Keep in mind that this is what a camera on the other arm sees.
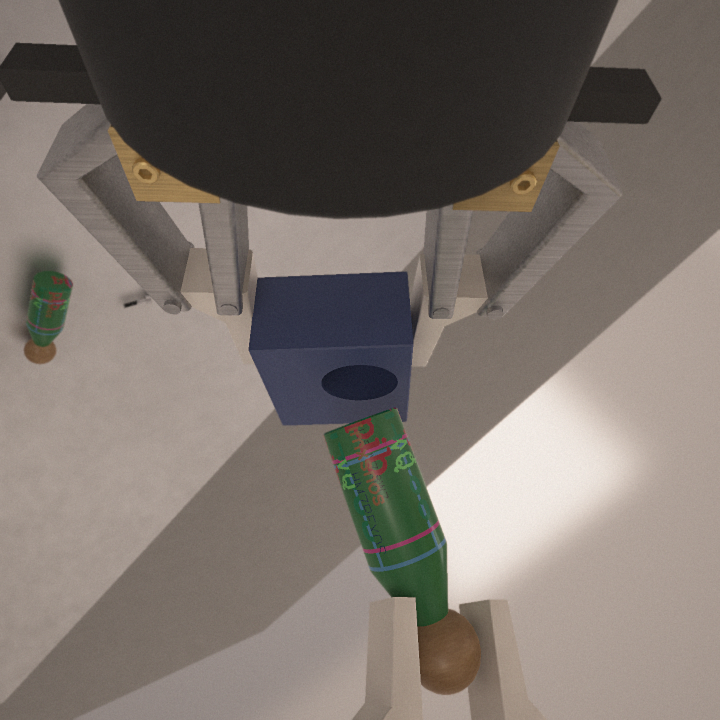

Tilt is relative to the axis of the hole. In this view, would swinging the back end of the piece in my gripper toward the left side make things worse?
No

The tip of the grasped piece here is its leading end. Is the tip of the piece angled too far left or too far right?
Too far left

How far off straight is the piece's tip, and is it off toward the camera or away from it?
22°, toward the camera

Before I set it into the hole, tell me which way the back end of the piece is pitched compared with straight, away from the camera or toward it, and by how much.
Away from the camera by 22°

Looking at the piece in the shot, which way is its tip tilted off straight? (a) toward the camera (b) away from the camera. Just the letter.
a
